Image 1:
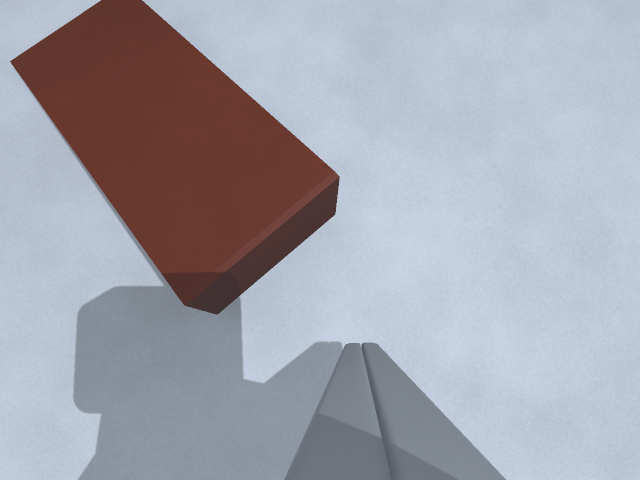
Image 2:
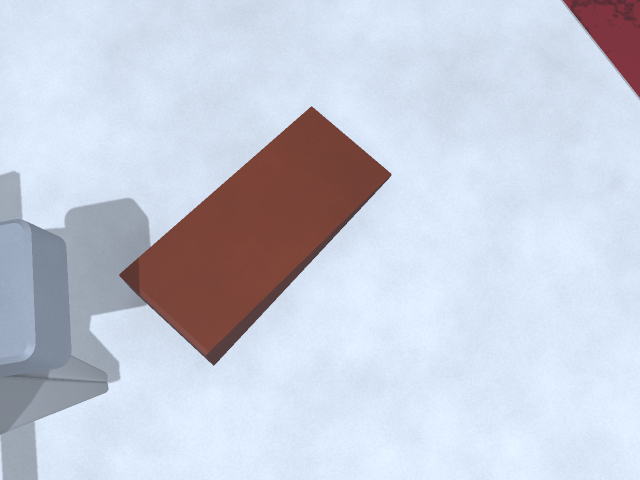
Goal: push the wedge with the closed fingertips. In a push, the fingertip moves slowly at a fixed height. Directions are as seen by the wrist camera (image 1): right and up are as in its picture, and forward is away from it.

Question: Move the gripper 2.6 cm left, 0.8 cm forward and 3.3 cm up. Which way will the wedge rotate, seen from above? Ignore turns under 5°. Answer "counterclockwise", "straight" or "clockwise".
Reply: straight

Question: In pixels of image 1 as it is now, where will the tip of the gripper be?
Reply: (261, 216)

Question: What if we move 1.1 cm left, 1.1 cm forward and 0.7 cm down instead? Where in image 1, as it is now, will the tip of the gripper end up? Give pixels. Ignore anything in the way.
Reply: (317, 366)

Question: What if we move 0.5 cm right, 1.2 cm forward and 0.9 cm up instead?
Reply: (374, 306)

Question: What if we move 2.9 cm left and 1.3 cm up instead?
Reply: (242, 295)

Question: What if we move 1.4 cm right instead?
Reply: (416, 349)

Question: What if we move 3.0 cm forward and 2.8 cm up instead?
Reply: (351, 236)
